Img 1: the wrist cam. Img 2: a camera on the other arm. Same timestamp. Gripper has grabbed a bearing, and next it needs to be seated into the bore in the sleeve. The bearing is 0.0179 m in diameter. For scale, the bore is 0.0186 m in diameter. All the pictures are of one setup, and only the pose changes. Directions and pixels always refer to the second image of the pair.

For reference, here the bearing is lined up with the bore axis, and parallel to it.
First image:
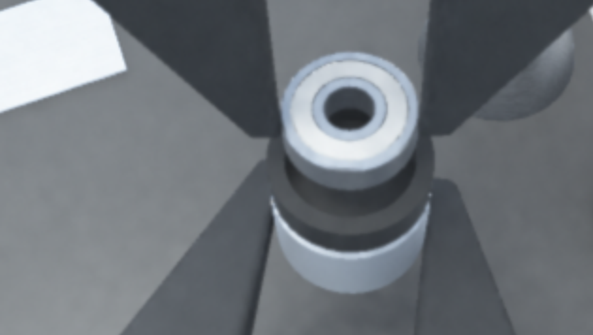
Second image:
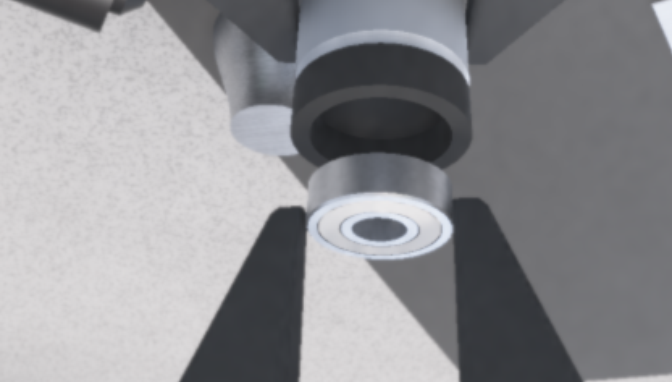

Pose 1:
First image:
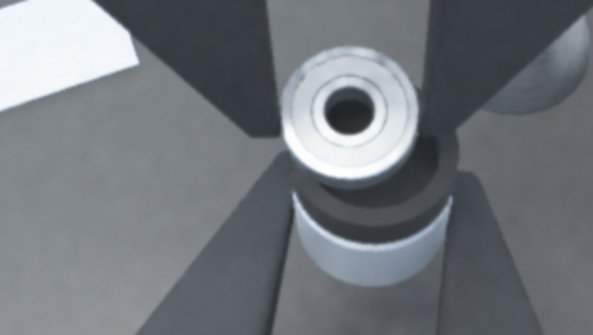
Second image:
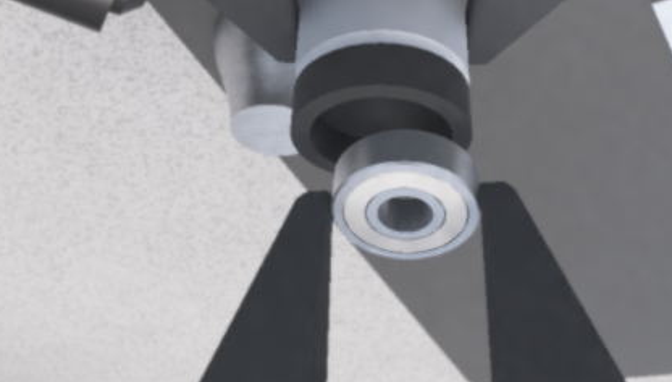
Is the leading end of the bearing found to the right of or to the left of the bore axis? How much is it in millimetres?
Right, 3.2 mm

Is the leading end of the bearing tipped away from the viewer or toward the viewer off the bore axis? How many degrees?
Away, 13.2°

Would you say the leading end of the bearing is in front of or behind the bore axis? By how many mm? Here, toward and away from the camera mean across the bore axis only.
In front, 0.2 mm

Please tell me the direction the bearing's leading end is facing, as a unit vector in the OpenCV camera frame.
[0.08, -0.65, 0.75]

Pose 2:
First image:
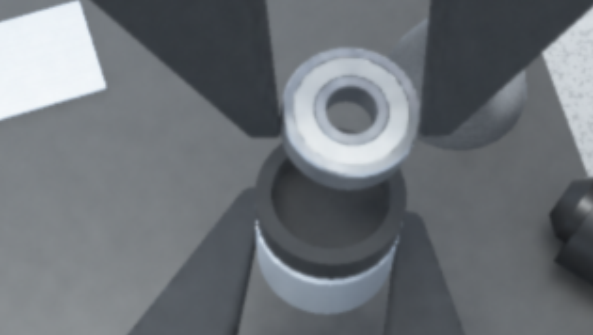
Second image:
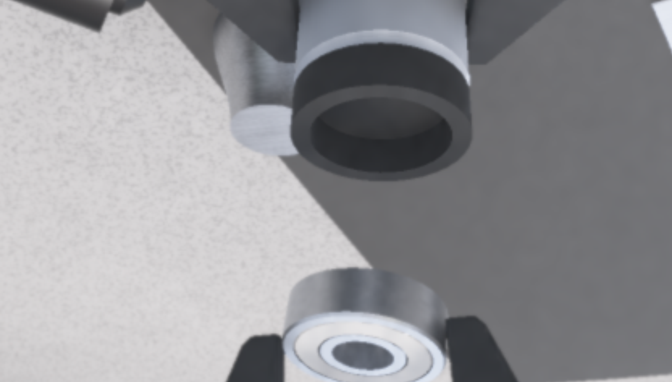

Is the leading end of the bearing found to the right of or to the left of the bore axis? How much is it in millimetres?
Left, 1.2 mm

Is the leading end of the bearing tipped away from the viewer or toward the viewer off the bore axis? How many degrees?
Away, 8.1°

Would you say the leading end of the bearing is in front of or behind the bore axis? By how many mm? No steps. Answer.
In front, 1.4 mm

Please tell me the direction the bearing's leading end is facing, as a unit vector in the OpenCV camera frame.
[0.12, -0.72, 0.69]

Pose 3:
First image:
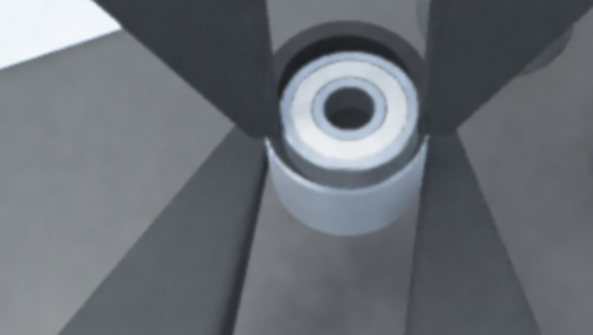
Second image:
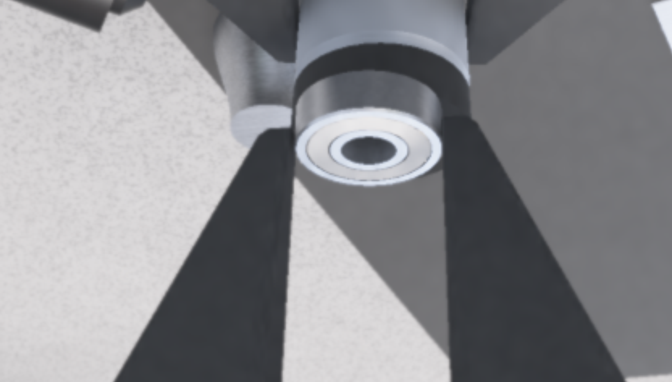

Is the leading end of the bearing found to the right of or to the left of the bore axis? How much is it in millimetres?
Left, 1.6 mm

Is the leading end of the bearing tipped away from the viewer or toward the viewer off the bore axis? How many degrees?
Toward, 0.4°

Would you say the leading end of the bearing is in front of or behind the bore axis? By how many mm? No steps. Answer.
In front, 6.3 mm

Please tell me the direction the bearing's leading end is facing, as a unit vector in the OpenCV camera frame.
[0.02, -0.81, 0.58]
